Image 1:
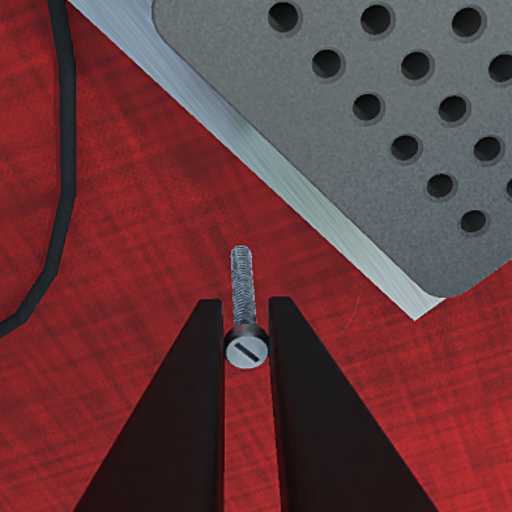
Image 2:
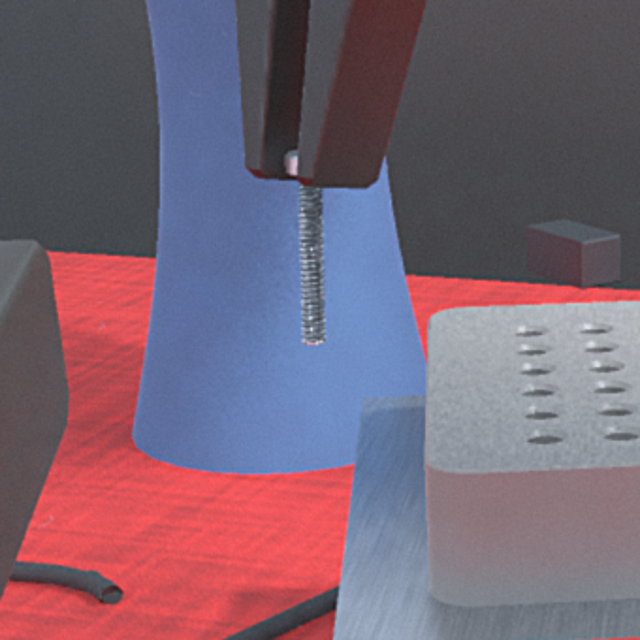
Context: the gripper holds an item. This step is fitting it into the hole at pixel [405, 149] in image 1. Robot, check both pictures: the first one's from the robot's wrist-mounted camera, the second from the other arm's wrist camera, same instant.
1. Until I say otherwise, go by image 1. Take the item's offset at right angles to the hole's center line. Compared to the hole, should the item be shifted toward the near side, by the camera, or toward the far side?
Toward the near side, 11.6 mm.
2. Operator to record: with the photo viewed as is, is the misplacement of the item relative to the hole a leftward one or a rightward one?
Leftward
